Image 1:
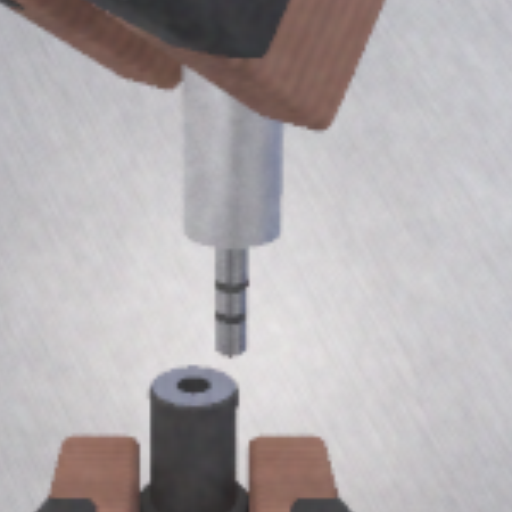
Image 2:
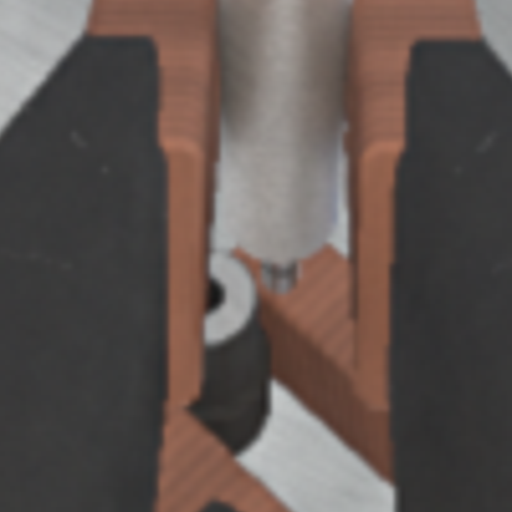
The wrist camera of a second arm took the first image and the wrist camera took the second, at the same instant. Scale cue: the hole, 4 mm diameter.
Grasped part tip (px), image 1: (230, 352)
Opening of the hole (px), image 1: (193, 385)
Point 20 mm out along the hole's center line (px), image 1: (193, 220)
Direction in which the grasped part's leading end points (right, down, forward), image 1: [0.00, 0.92, 0.40]
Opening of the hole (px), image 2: (205, 295)
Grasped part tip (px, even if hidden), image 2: (279, 278)
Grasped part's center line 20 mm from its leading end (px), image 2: (281, 176)
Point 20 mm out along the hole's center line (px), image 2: (200, 199)
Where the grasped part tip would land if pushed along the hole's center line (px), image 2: (279, 311)
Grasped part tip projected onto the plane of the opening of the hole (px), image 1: (229, 412)

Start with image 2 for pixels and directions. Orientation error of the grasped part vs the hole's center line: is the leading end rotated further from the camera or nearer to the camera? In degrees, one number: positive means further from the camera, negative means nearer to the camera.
0

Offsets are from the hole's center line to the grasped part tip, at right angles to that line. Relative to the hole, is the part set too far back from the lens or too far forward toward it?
Too far forward toward the lens, 1.8 mm.

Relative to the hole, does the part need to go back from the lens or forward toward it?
Back from the lens, 1.8 mm.

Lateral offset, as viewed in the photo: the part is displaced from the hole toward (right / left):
Right

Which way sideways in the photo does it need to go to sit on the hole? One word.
left

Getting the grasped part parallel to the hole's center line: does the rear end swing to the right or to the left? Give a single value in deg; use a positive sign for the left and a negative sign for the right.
0

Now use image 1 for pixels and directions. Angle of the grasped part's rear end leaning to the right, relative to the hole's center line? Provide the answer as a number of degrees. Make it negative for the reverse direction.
0

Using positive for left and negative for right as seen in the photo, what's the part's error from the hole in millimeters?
-4.0 mm
